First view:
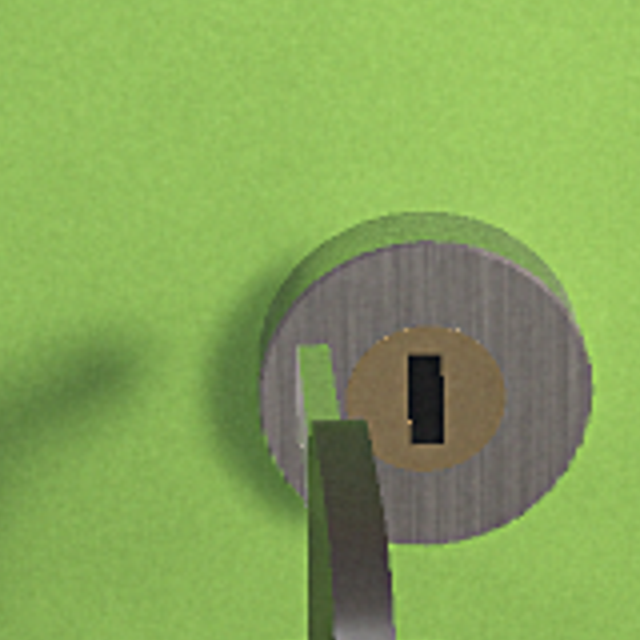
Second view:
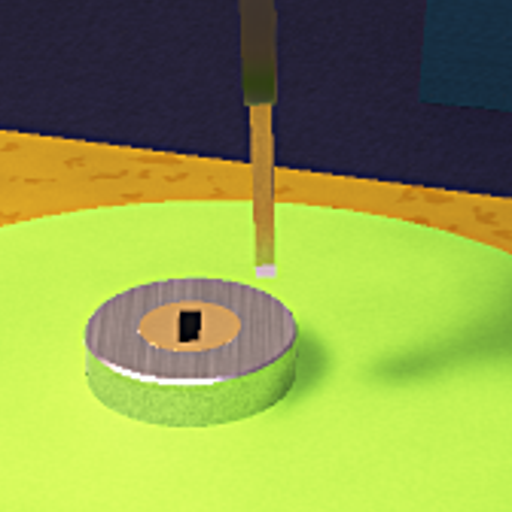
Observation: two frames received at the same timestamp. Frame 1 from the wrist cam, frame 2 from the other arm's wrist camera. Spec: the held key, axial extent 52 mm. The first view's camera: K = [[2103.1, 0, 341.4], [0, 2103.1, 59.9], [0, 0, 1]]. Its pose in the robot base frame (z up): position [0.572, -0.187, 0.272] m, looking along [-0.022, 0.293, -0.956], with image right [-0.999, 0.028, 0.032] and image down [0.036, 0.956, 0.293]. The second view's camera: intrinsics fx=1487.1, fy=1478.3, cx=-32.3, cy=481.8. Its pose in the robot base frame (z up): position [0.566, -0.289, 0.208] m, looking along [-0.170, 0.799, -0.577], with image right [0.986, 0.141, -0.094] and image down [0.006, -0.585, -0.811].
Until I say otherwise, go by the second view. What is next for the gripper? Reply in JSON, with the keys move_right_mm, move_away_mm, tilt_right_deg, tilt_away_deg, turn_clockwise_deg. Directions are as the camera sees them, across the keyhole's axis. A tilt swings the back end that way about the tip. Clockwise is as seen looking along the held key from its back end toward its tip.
{"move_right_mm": -10.2, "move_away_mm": 9.2, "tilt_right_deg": 3, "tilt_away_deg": -3, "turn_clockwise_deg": -2}
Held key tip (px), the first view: x=310, y=373
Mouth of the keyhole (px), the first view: x=425, y=399
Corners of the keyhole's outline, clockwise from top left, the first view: x=407, y=354, x=442, y=353, x=443, y=443, x=409, y=444
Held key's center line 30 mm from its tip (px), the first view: x=338, y=583
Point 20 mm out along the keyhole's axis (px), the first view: x=443, y=510
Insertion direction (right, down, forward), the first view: [-0.03, -0.29, 0.96]
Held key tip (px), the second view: x=265, y=273
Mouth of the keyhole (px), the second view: x=189, y=326
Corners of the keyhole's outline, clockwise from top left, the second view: x=179, y=310, x=201, y=310, x=199, y=341, x=177, y=342
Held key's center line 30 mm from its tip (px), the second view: x=259, y=46
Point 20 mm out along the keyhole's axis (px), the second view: x=188, y=197
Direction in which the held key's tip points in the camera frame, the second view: [0.13, 0.84, 0.53]
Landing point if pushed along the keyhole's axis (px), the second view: x=263, y=359
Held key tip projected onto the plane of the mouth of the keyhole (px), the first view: x=307, y=308
